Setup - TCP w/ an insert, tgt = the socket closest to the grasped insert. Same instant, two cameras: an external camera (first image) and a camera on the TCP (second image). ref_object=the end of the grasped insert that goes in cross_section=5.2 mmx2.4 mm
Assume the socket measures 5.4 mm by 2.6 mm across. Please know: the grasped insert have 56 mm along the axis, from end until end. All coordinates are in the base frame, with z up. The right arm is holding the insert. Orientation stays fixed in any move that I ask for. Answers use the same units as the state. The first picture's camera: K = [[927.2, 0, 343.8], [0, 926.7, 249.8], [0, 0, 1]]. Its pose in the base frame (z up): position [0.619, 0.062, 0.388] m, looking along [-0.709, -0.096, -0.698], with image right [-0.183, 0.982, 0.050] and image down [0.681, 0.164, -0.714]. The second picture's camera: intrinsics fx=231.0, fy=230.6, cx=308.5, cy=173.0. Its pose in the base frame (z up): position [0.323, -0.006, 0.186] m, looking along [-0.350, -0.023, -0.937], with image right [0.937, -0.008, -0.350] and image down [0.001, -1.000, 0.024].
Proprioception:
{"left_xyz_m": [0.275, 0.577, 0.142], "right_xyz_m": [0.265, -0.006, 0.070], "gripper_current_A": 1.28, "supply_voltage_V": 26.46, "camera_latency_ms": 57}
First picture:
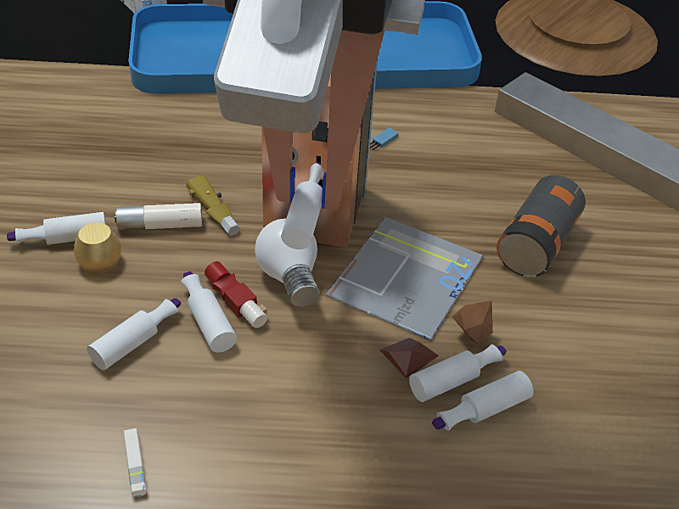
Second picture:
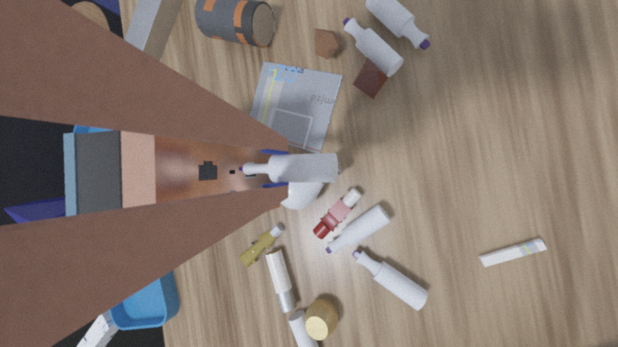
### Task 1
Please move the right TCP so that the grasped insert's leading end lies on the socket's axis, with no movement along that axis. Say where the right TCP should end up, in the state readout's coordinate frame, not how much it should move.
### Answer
[0.265, -0.008, 0.066]
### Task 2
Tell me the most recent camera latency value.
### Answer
57 ms
